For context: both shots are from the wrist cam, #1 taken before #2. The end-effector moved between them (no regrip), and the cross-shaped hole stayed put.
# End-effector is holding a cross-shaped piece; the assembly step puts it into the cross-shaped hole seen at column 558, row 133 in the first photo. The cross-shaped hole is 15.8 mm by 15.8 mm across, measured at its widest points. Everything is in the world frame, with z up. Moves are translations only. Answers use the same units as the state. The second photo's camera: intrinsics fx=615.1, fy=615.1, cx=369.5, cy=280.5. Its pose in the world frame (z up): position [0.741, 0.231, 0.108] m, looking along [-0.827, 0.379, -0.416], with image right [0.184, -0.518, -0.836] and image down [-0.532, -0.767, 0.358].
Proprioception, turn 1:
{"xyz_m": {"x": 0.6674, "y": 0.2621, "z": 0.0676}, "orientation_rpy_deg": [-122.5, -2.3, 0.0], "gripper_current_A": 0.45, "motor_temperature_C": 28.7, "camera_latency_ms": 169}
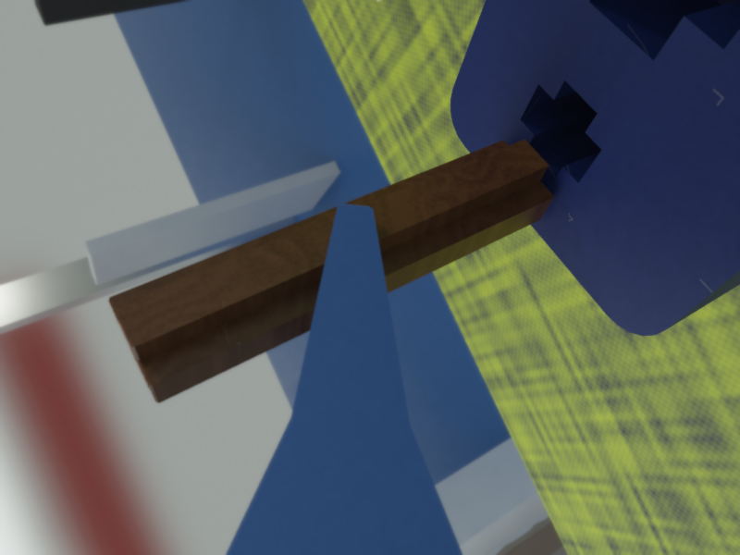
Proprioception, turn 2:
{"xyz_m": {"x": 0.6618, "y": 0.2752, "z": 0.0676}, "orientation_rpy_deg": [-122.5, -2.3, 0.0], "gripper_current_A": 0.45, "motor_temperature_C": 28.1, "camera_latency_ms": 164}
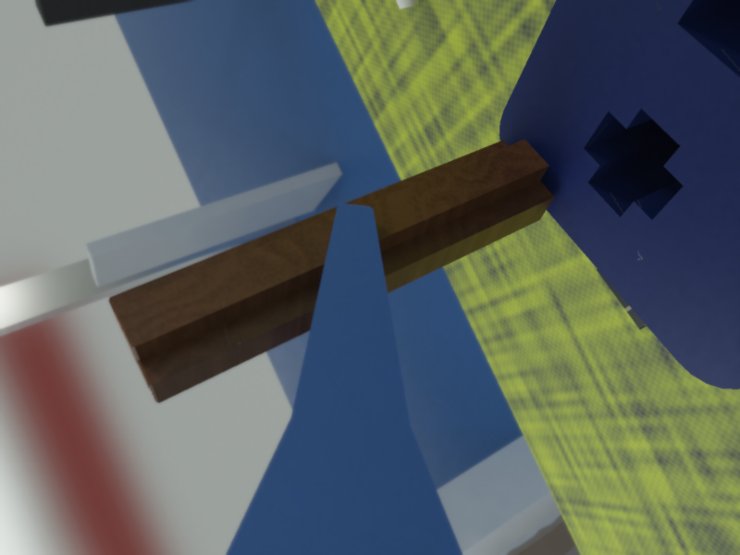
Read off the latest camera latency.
164 ms
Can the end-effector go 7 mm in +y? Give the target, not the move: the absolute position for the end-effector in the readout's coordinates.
{"x": 0.6618, "y": 0.2822, "z": 0.0676}
